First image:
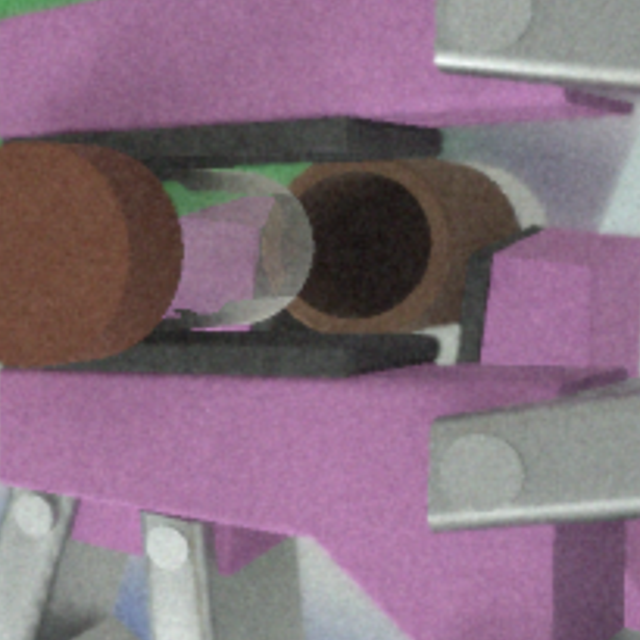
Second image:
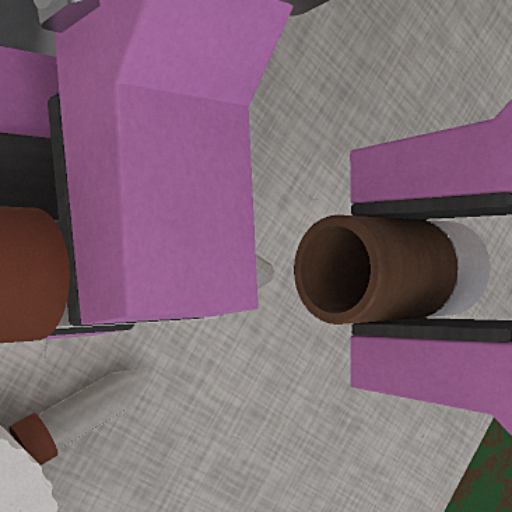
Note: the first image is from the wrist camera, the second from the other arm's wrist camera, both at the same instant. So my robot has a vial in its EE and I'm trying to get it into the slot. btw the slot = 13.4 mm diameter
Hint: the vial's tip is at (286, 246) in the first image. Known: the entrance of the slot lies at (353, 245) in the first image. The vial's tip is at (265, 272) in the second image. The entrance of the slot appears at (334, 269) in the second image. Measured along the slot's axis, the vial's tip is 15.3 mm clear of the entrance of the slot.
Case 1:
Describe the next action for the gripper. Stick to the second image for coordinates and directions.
It's lined up and straight, so push it straight in.
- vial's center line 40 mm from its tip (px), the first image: (65, 253)
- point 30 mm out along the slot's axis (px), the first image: (219, 247)
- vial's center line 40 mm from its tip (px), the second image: (15, 274)
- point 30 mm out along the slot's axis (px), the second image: (188, 271)
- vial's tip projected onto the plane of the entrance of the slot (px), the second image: (334, 271)
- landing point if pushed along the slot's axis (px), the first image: (350, 245)
